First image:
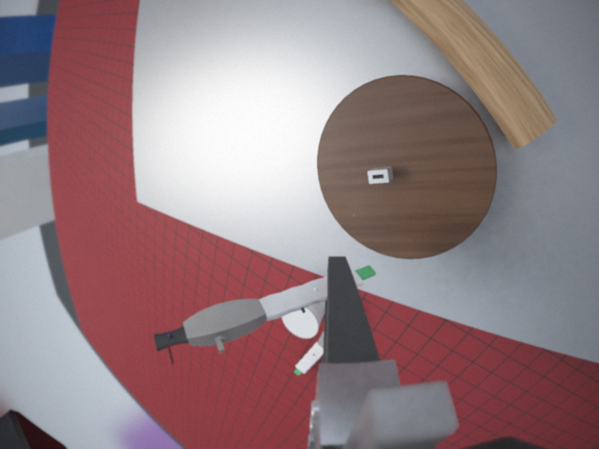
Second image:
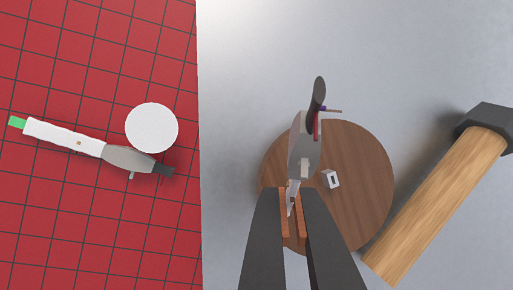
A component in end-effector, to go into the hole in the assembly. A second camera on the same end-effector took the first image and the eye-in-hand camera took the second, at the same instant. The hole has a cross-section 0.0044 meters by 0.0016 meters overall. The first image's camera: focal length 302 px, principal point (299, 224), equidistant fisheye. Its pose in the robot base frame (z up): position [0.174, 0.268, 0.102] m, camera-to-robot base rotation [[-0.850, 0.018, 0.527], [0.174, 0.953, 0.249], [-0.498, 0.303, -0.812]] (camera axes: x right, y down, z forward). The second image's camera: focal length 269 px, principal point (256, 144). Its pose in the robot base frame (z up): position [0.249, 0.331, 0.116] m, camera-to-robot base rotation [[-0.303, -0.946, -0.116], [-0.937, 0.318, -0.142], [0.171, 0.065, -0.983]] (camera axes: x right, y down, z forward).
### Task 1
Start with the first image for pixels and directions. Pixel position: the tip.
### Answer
(372, 270)

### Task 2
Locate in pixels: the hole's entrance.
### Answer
(378, 176)

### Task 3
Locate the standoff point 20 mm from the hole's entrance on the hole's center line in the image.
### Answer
(361, 187)

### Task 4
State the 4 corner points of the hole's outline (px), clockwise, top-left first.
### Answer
(372, 175), (383, 174), (384, 178), (372, 179)

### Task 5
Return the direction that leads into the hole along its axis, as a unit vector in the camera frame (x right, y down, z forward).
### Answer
[0.50, -0.30, 0.81]

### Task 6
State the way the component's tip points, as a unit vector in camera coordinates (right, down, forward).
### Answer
[0.90, -0.24, 0.37]

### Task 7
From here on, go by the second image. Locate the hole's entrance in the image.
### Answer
(333, 179)

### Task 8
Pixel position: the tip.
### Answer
(285, 211)

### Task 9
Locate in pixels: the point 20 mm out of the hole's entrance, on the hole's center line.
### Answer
(354, 189)

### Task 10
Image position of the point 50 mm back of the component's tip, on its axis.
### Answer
(301, 154)

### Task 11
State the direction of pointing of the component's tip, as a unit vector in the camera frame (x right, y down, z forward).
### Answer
[0.02, 0.49, 0.87]

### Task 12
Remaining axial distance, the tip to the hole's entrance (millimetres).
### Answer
16.7 mm

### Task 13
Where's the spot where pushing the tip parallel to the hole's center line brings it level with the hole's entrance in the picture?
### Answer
(275, 200)

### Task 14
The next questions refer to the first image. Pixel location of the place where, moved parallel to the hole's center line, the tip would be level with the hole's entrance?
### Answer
(384, 251)

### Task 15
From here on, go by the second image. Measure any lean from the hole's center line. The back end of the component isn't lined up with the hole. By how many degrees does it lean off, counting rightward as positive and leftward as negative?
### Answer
-9°

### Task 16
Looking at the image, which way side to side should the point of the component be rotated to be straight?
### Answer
Left

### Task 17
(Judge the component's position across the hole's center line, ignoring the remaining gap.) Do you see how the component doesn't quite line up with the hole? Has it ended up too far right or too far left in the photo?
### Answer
It's ended up too far left.

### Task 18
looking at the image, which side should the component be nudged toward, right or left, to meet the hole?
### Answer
right

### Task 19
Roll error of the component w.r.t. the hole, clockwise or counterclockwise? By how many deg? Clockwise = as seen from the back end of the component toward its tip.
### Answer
clockwise, 27°

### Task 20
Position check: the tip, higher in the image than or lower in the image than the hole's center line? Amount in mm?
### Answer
lower, 8.6 mm

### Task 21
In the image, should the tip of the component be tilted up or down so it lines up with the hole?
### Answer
up

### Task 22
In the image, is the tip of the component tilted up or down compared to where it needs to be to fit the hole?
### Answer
down

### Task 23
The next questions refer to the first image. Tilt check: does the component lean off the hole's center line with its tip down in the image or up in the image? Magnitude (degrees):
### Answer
up, 6°
